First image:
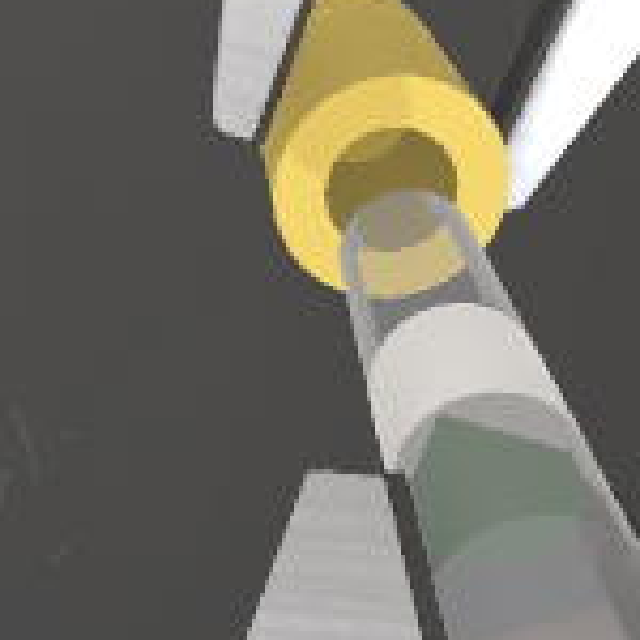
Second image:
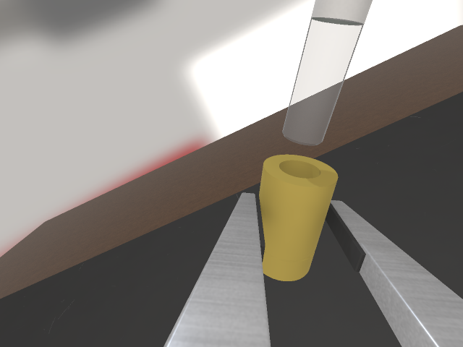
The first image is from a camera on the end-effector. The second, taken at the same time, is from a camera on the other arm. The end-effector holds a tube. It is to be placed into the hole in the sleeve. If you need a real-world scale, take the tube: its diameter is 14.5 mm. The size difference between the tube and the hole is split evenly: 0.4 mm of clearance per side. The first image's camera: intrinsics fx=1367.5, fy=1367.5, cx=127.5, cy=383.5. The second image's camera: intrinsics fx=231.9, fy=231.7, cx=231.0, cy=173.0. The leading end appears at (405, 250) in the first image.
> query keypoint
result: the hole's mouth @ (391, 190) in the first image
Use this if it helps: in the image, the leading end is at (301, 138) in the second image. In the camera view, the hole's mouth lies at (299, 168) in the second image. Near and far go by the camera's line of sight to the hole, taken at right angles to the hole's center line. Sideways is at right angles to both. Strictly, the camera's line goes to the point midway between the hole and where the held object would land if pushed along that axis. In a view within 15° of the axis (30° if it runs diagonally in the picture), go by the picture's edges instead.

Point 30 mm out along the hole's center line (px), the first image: (438, 298)
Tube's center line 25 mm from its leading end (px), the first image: (437, 335)
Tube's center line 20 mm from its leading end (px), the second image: (319, 80)
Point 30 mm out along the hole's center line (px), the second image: (318, 83)
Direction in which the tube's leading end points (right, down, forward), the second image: [-0.13, 0.85, 0.51]
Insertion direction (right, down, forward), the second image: [-0.06, 0.89, 0.46]
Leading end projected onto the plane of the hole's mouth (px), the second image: (295, 165)
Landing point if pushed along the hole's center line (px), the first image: (390, 214)
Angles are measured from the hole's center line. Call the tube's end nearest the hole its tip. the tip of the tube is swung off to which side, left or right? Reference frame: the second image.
left
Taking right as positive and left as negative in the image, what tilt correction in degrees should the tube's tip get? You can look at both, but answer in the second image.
5°
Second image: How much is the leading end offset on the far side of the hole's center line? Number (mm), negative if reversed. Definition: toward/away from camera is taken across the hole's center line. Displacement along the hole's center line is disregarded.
2.4
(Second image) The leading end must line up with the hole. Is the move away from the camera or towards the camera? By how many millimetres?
2.4 mm towards
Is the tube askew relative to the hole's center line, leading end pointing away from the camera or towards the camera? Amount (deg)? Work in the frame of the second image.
2° away
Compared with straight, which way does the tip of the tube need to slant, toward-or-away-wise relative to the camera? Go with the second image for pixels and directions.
Toward the camera
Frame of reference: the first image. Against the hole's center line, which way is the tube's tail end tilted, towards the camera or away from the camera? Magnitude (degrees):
5° towards
